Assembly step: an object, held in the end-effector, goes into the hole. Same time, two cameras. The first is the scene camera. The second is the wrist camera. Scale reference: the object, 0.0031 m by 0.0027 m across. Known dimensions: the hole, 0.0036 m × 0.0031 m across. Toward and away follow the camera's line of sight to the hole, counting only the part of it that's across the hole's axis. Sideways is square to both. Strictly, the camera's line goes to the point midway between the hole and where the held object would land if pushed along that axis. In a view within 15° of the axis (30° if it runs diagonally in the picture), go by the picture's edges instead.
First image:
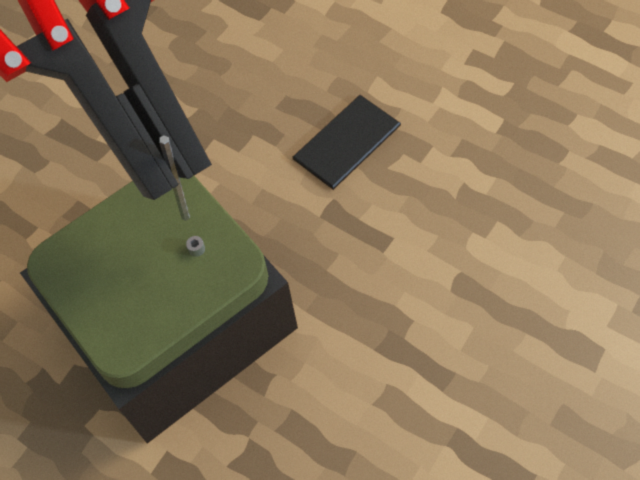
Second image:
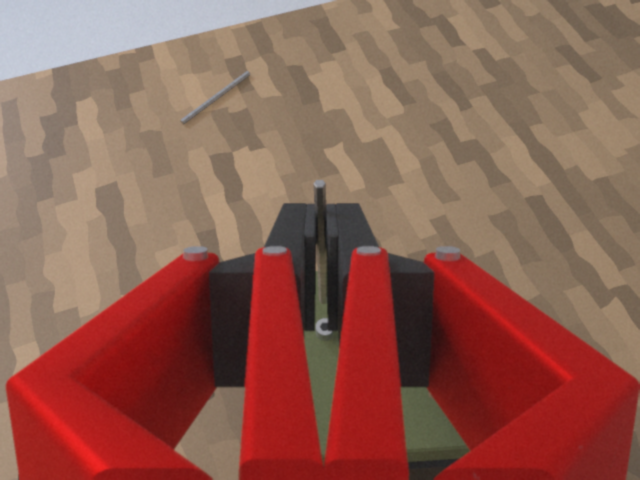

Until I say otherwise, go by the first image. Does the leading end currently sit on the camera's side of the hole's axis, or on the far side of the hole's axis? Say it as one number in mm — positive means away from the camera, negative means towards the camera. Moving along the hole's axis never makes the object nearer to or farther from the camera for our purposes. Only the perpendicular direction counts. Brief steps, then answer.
The first image: leading end at (185, 217), hole at (194, 243)
The second image: leading end at (323, 300), hole at (324, 326)
Let g be the gap along the axis, d the offset away from the first image's camera, and s the offset to the right in the first image
s ≈ 0.4 mm
In the first image it looks 9.6 mm out along the axis: 0.5 g + 0.86 d = 9.6
In the second image it looks 8.0 mm out along the axis: 0.44 g - 0.88 d + 0.19 s = 8.0
Solving: g = 18.6 mm, d = 0.3 mm
=> 0.3

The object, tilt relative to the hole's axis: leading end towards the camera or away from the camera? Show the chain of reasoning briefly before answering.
If it were straight, the object would be seen about 32° from end-on
It's seen about 27° from end-on
Its top leans 32 - 27 = 5° towards the camera, so its leading end points away from the camera
=> away

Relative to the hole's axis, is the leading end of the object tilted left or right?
left

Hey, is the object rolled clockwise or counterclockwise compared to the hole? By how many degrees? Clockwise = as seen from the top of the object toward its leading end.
Can't tell exactly from this view: somewhere between 19° clockwise and 10° counterclockwise. A closer look or another angle would help.
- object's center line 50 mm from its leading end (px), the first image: (165, 143)
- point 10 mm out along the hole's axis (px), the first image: (189, 230)
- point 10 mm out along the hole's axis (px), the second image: (325, 312)
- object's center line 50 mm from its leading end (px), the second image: (319, 189)
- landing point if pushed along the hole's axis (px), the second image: (323, 327)
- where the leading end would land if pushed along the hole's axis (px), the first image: (195, 242)
